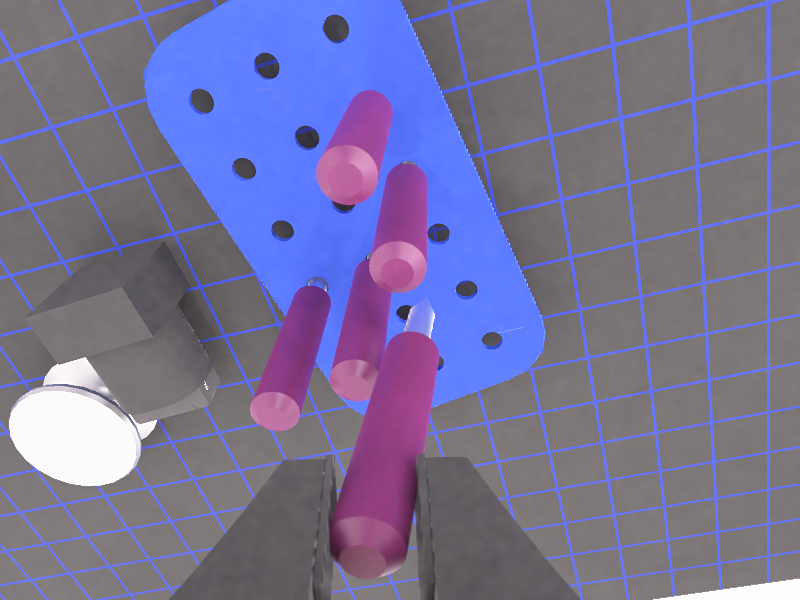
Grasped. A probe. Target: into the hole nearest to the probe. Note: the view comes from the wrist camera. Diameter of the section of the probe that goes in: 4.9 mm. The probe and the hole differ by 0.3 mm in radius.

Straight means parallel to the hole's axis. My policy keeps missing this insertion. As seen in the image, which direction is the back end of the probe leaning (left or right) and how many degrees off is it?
Left, 5.7 degrees

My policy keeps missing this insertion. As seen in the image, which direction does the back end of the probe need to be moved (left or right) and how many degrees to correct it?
Right, 5.7 degrees

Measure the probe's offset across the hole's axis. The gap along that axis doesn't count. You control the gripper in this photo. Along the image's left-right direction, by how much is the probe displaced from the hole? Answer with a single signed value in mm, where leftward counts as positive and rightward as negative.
+2.9 mm

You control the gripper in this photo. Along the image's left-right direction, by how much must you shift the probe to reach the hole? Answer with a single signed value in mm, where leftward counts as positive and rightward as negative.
-2.9 mm

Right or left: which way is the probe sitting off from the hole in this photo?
left

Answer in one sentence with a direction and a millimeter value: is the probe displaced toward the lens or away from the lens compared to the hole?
It is displaced 1.5 mm away from the lens.

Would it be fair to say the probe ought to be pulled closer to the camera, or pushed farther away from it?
pulled

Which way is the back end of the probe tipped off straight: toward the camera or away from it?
The back end is tipped toward the camera.

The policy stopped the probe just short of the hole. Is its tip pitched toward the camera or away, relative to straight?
Its tip is pitched away from the camera.
